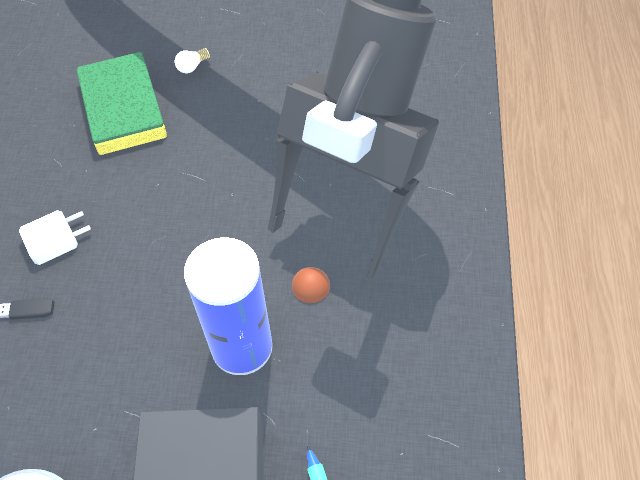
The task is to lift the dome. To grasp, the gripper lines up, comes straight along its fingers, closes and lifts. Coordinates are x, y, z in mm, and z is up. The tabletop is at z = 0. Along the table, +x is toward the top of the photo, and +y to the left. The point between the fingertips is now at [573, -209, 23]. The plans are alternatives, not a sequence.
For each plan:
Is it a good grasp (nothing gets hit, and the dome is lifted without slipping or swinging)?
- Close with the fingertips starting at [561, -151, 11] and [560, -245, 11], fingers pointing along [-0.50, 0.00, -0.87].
No
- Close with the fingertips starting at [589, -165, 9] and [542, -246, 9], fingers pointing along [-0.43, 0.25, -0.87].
No
